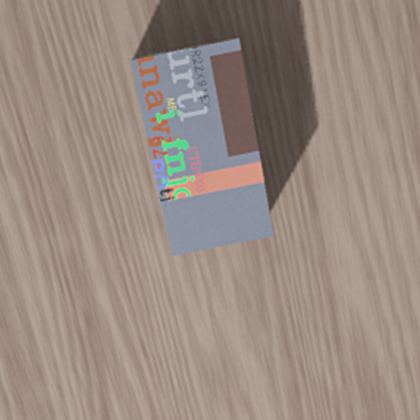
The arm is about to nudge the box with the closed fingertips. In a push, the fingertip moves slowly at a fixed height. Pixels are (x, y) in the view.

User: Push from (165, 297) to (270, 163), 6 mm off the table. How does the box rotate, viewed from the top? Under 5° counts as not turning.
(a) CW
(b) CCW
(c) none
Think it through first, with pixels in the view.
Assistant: In the view, it goes mostly up.
The center of mass is at (202, 146).
The push's line passes right of the center of mass.
Pushing up, right of the center of mass, turns it counterclockwise.
Answer: b
